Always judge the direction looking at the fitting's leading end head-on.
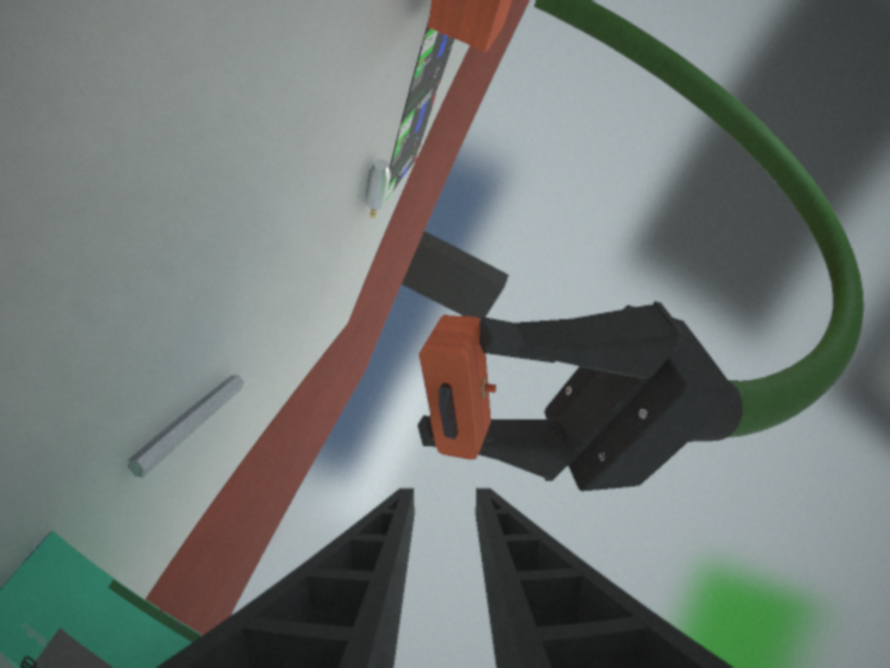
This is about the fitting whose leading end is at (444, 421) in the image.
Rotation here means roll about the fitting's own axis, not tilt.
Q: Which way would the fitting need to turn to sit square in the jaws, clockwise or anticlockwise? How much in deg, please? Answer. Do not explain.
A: Clockwise, 30°
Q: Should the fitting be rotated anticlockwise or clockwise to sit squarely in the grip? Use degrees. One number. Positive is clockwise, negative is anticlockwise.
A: +30
